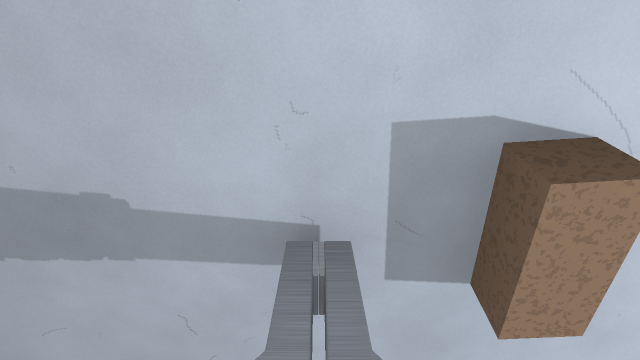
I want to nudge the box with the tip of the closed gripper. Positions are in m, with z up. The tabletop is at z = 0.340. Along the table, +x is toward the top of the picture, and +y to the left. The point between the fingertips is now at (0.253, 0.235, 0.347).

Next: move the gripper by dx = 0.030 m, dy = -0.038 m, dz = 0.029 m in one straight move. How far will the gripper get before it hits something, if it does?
All the way

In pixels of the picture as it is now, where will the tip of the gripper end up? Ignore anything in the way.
(470, 256)

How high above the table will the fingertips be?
0.036 m
